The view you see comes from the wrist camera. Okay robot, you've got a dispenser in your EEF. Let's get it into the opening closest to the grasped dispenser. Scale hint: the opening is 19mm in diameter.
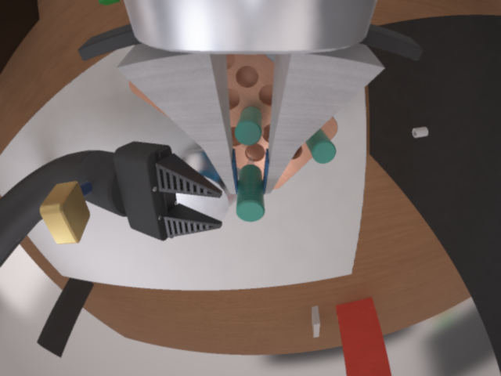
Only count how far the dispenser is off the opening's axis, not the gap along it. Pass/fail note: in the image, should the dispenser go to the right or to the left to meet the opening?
To the right

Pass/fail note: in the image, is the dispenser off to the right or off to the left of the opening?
Off to the left

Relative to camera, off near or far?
Far

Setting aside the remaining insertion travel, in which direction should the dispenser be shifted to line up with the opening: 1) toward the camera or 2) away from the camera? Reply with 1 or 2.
1

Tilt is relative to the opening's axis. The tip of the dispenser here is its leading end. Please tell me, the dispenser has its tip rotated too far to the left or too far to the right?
Too far to the left.

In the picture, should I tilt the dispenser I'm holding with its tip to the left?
No
